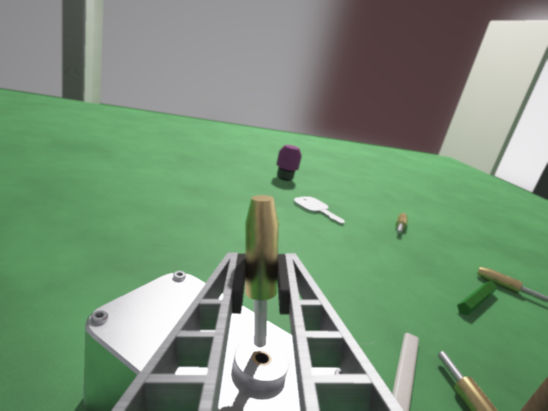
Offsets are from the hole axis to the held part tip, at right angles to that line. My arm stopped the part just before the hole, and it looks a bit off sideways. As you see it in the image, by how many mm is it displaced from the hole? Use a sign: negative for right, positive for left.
+2 mm
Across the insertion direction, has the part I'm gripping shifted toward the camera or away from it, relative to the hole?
It has shifted away from the camera.
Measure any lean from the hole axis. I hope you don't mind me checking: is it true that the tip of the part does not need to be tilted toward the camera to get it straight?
Yes
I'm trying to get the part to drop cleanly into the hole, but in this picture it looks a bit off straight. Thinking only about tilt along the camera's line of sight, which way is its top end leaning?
Away from the camera
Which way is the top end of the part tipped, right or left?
It's tipped left.
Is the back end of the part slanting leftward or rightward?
It slants leftward.
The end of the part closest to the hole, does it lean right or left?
It leans right.
